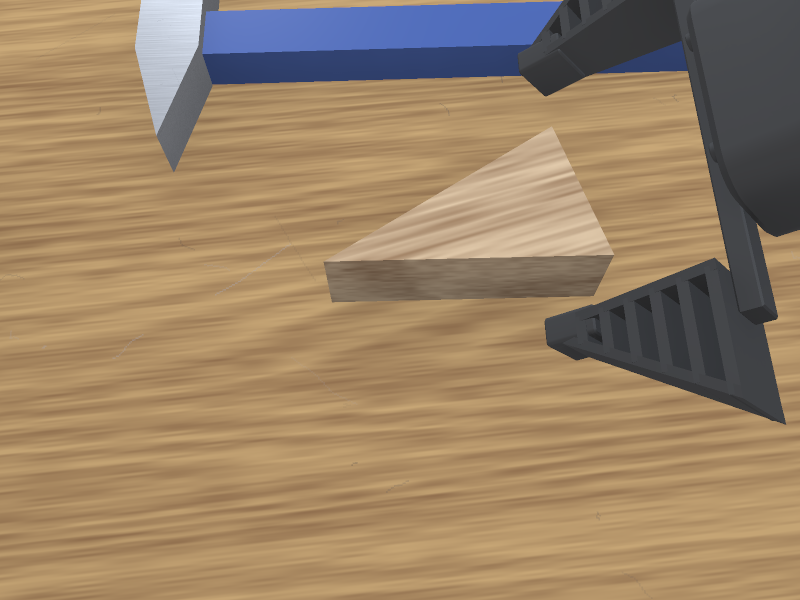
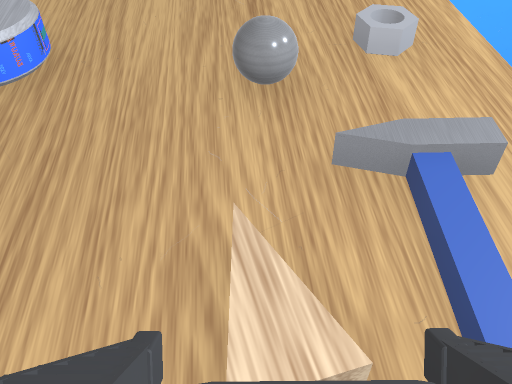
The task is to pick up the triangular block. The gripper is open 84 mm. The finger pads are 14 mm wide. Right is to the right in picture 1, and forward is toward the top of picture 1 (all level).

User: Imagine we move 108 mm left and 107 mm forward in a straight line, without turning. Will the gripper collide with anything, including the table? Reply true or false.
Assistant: true
